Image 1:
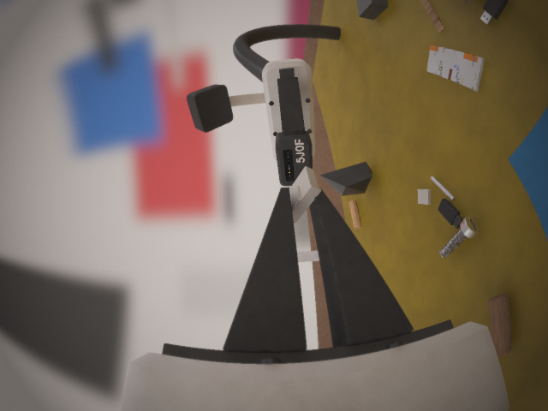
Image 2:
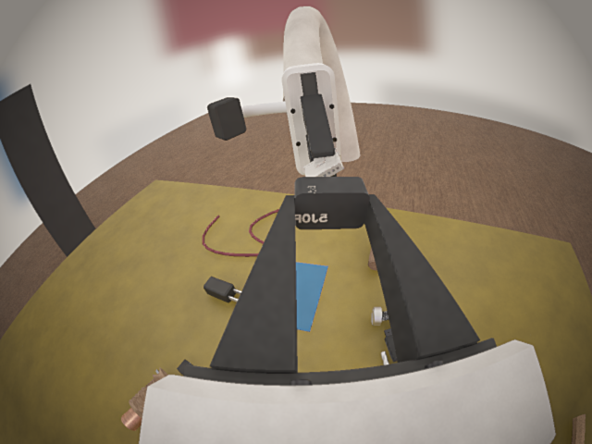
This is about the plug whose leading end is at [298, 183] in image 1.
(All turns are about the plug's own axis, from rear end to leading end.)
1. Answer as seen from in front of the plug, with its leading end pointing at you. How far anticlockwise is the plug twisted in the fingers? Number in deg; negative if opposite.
26
